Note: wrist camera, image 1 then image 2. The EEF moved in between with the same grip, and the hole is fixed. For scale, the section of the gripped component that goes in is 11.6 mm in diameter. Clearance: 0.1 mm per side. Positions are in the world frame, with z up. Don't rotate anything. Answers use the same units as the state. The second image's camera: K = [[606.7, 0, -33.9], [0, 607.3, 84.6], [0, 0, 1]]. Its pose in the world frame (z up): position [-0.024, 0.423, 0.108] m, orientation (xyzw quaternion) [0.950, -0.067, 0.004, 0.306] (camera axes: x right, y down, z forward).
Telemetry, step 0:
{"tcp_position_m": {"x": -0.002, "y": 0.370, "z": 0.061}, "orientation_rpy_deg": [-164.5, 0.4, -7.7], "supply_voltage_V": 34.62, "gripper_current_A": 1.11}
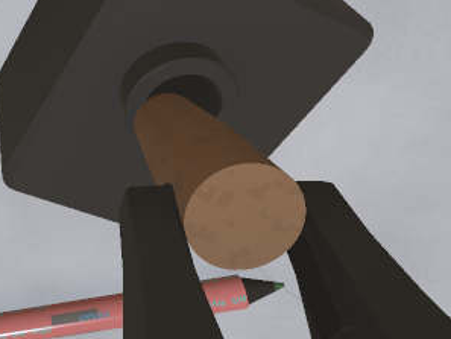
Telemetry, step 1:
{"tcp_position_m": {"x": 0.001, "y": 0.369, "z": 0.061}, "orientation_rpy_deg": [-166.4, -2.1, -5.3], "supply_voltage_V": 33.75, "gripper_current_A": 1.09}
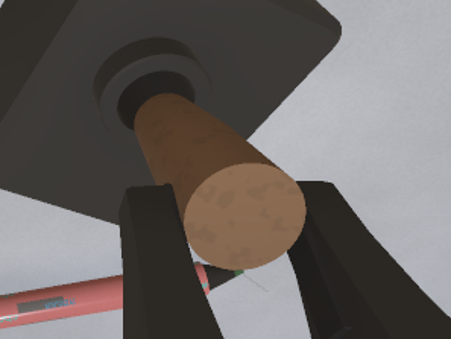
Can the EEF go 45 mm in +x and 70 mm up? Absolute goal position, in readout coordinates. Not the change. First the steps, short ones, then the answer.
Now at {"x": 0.001, "y": 0.369, "z": 0.061}
Move by {"x": 0.045, "y": 0.000, "z": 0.070}
x: 0.001 + 0.045 = 0.046
y: 0.369 + 0.000 = 0.369
z: 0.061 + 0.070 = 0.131
So: {"x": 0.046, "y": 0.369, "z": 0.131}

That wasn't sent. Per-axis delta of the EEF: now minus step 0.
{"x": 0.003, "y": -0.001, "z": 0.000}

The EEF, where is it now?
{"x": 0.001, "y": 0.369, "z": 0.061}
